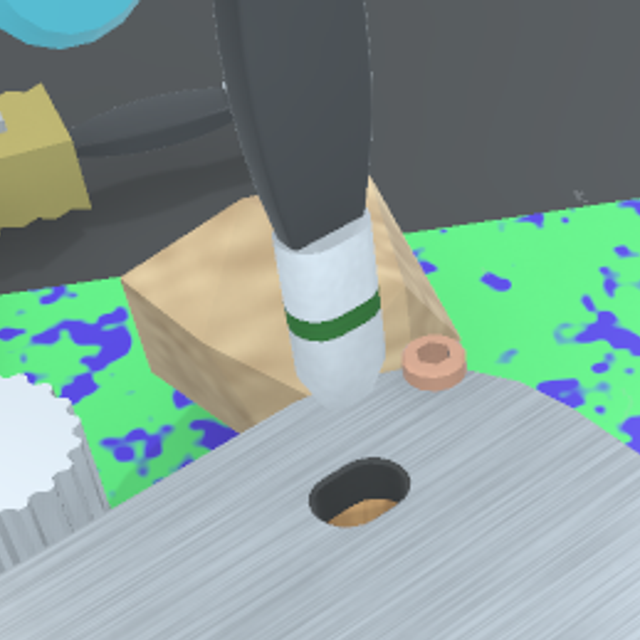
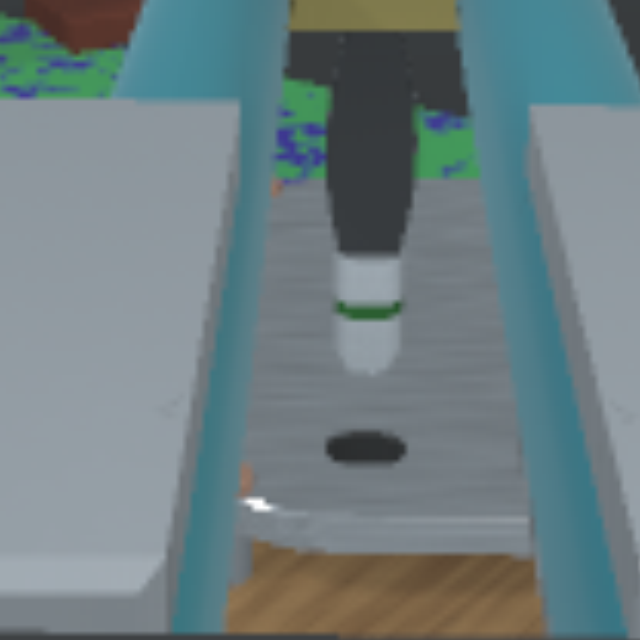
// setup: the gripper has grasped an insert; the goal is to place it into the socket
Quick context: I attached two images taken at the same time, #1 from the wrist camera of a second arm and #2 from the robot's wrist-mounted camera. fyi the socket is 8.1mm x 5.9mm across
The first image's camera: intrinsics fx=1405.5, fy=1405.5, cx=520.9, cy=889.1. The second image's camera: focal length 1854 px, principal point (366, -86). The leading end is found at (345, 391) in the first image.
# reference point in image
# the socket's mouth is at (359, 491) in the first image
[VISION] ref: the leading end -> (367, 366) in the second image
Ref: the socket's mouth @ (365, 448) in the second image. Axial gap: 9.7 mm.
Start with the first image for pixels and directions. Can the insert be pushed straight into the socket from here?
Yes. It's lined up and straight, so guide it straight in.
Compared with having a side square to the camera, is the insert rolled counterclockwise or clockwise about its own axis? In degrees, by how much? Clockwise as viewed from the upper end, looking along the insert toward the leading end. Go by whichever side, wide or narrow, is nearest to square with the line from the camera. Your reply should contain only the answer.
counterclockwise, 34 degrees
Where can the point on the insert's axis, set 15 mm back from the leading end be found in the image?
(318, 203)
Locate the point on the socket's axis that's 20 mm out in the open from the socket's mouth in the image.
(327, 268)
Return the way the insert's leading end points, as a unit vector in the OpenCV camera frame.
[0.01, 0.53, 0.85]
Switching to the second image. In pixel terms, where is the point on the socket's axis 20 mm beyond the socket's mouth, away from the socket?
(368, 278)
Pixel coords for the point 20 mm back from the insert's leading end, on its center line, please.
(370, 191)
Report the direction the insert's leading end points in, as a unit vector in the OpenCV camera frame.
[-0.02, 0.96, 0.27]
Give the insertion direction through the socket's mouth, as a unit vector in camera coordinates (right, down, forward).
[-0.02, 0.96, 0.27]
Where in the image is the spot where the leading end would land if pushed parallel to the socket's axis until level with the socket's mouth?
(365, 448)
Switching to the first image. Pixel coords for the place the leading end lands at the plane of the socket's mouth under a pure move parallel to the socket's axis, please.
(359, 491)
